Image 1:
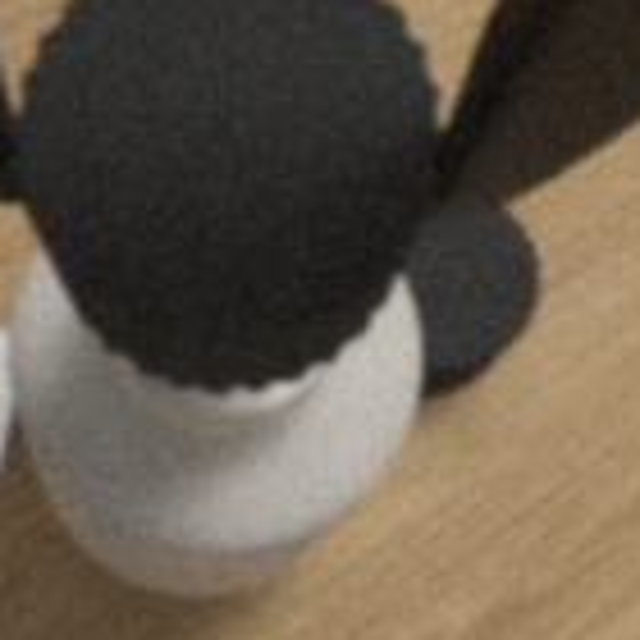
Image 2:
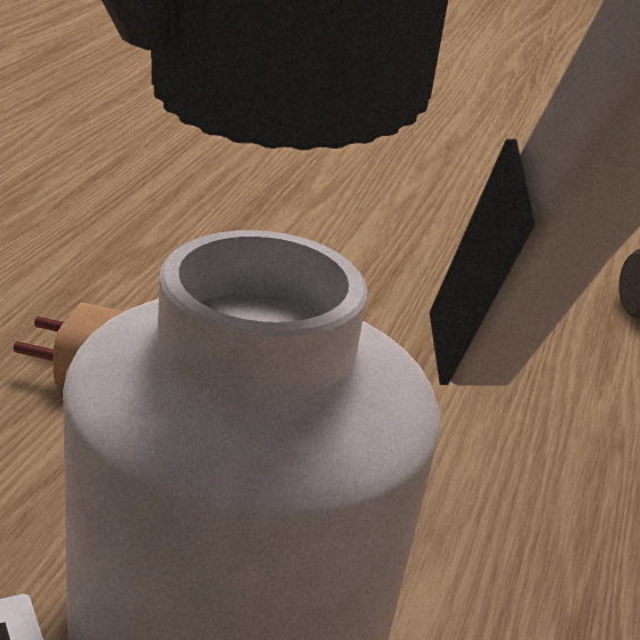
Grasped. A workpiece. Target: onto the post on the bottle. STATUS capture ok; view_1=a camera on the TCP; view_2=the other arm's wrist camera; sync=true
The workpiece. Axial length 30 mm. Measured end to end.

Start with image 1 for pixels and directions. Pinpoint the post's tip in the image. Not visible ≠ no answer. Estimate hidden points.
(226, 296)
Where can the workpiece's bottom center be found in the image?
(228, 220)
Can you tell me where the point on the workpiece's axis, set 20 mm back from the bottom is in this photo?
(226, 165)
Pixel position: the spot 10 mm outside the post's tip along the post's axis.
(230, 277)
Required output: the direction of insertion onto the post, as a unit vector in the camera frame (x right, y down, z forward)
[-0.04, 0.18, 0.98]
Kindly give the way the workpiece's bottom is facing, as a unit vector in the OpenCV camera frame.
[0.05, 0.12, 0.99]
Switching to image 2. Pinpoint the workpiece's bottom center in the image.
(289, 82)
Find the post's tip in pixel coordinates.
(263, 276)
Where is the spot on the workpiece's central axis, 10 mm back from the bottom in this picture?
(294, 32)
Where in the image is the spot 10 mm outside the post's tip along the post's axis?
(267, 236)
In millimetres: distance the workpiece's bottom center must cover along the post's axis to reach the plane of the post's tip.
47.0 mm
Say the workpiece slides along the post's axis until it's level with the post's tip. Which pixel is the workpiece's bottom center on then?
(266, 291)
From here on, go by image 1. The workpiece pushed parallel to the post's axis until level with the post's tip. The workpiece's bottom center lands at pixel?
(208, 326)
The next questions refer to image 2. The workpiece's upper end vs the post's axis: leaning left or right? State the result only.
left
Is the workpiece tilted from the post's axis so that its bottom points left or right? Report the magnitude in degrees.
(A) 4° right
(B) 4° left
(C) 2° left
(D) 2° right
D
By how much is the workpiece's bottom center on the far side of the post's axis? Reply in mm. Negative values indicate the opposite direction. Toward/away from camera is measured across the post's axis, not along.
-6.8
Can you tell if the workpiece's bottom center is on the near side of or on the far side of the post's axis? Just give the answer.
near side
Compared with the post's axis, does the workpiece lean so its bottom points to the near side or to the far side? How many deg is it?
6° to the far side
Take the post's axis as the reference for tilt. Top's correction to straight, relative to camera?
6° away from the camera.
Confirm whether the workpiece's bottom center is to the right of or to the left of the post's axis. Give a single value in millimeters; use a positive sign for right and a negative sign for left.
0.9
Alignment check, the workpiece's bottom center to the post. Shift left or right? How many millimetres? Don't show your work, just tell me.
0.9 mm left
